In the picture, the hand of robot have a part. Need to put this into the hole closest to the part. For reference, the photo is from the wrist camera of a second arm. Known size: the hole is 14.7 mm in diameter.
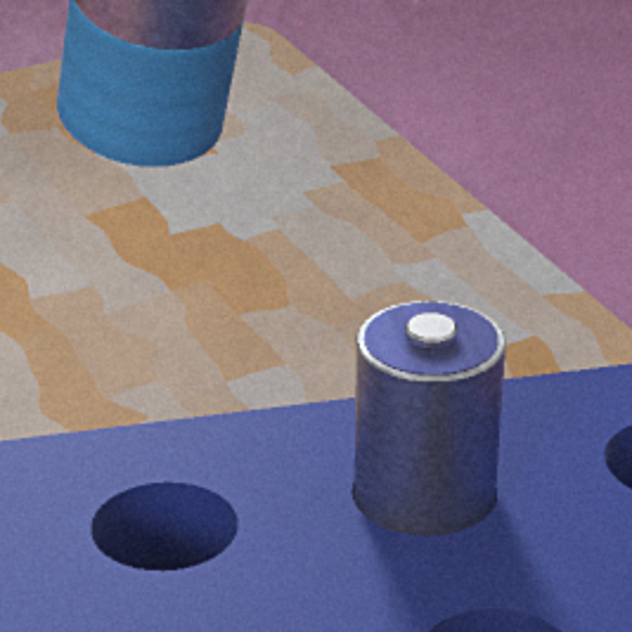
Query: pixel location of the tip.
(139, 116)
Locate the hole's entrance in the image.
(164, 525)
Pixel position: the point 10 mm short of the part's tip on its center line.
(155, 17)
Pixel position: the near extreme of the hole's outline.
(167, 570)
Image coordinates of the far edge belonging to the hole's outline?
(162, 482)
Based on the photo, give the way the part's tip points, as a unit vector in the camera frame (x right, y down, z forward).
[-0.16, 0.63, 0.76]
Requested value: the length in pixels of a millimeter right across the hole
10.0
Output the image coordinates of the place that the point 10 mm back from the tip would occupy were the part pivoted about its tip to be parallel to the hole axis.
(133, 4)
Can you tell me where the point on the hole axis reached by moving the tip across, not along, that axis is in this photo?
(141, 106)
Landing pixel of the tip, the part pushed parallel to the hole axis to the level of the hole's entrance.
(163, 536)
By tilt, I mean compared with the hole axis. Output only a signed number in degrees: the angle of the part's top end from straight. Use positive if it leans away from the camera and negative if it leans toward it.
-11
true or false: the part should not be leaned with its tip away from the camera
true
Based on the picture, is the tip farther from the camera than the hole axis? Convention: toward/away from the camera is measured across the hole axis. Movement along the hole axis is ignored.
no
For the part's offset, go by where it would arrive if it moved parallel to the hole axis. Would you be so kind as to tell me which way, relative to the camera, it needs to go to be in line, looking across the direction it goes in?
Away from the camera
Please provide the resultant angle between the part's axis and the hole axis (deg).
15
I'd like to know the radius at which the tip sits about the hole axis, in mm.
2
